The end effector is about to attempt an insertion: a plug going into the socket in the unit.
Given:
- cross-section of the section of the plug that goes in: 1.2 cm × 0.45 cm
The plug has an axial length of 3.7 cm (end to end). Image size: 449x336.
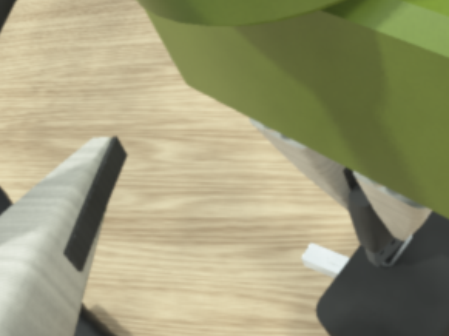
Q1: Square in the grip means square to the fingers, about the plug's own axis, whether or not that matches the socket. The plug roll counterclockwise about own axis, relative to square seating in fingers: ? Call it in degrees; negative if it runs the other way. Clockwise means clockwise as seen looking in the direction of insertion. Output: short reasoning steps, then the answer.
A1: Across its leading end, its midline runs from (372, 263) to (397, 240)
Square in the fingers, that would run from (375, 265) to (395, 238)
So it's rolled about 9° clockwise
So: -9
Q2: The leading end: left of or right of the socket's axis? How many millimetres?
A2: 3.0 mm left
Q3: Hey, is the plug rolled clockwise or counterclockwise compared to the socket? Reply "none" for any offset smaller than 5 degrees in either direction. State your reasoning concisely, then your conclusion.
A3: Across its leading end, its midline runs from (372, 263) to (397, 240)
Matched to the socket, that would run from (375, 265) to (395, 238)
So it's rolled about 9° clockwise
So: Clockwise
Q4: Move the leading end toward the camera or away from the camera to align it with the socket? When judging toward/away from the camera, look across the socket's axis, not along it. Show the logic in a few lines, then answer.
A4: Leading end at (385, 251), socket at (392, 246)
Gap along the axis ≈ 2.9 mm
Pushed straight in, it lands at (386, 255)
Its miss has a component of 6.3 px toward the camera
Scale that way ≈ 2.55 px/mm
Offset = 6.3 / 2.55 = 2.5 mm
So: Away
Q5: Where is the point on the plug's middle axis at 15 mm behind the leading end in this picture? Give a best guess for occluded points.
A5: (378, 229)
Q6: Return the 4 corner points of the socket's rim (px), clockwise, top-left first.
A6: (396, 229), (409, 236), (388, 264), (376, 257)
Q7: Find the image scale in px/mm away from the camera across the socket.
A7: 2.5
